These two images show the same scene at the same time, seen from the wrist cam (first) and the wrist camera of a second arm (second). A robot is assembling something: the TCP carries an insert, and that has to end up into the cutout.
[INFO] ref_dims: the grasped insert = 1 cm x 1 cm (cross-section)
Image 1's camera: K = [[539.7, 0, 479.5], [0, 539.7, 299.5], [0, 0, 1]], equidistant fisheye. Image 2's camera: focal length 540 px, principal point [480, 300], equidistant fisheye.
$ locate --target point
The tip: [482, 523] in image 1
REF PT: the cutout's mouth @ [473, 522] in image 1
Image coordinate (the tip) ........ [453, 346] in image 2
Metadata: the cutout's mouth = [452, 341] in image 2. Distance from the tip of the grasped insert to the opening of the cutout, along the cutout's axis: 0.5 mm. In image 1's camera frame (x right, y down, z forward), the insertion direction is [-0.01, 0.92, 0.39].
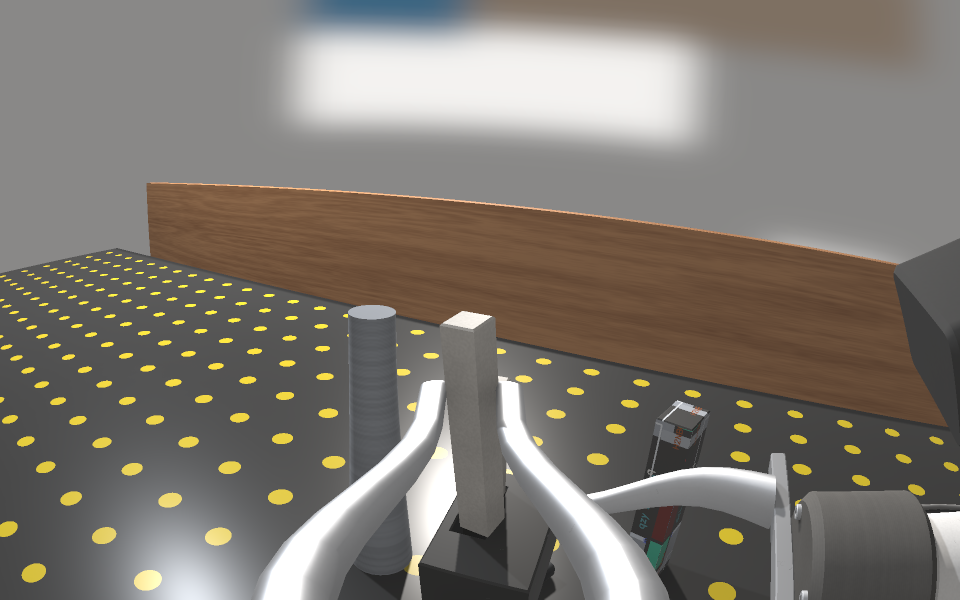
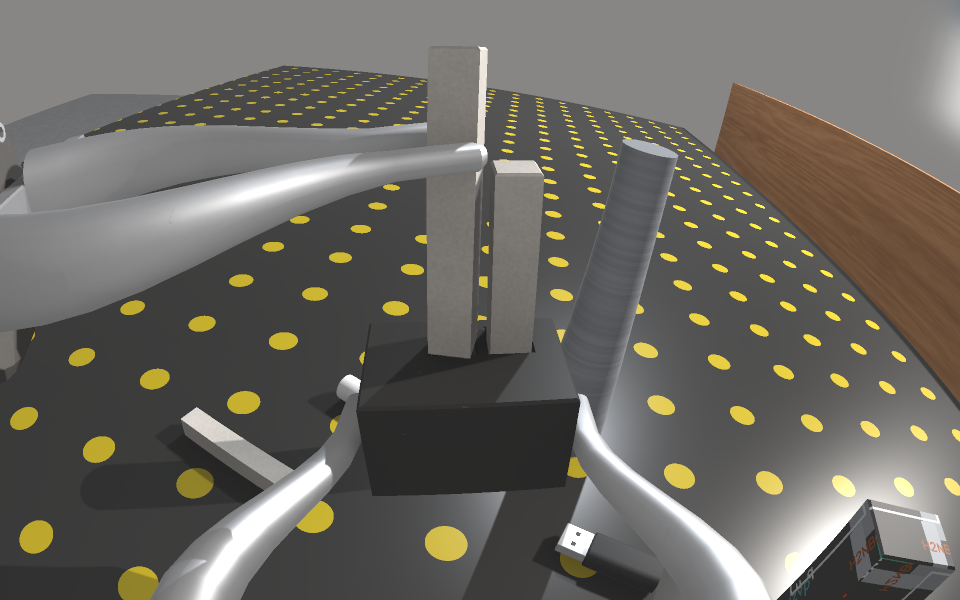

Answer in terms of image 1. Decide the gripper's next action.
Swing the insert's back end 4 degrees right and 3 degrees to the near side, pivoting on its tip. Roll it 13 degrees counterclockwise, as seen from its back end. Shift the insert 3 mm left and 1 mm to the far side. Then slide it straight in.
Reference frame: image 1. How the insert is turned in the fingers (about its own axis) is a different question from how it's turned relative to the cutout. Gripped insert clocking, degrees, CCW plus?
-31°
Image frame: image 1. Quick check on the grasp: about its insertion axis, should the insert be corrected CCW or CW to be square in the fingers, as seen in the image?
CCW
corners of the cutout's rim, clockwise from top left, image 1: [462, 507], [494, 514], [484, 538], [450, 529]
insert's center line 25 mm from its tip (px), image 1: [477, 460]
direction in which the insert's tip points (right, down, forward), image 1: [0.06, 0.94, 0.34]
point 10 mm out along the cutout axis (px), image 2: [451, 306]
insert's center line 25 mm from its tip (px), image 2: [454, 249]
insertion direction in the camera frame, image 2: [-0.01, 0.85, 0.52]
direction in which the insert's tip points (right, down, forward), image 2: [-0.03, 0.89, 0.45]
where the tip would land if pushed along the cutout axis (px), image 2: [453, 348]
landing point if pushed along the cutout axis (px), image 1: [482, 524]
